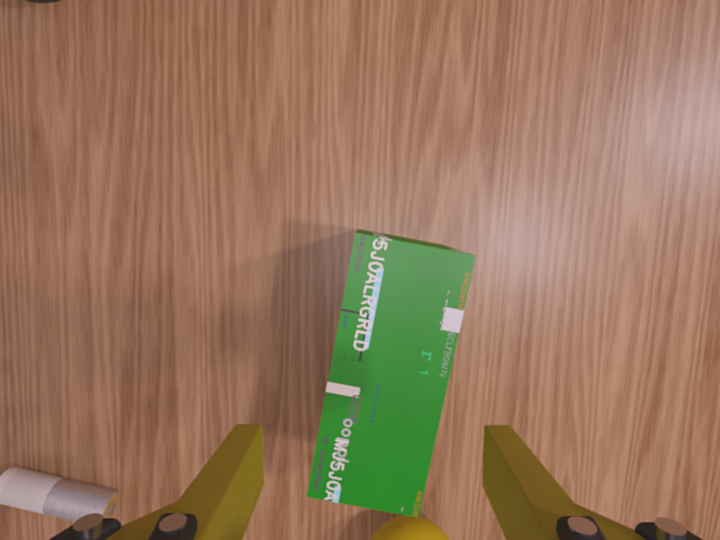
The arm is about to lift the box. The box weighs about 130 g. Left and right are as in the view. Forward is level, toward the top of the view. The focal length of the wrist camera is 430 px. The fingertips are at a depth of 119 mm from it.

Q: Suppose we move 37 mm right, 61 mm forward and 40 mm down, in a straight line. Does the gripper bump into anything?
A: No.

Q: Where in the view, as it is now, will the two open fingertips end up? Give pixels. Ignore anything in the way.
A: [388, 232] and [562, 232]
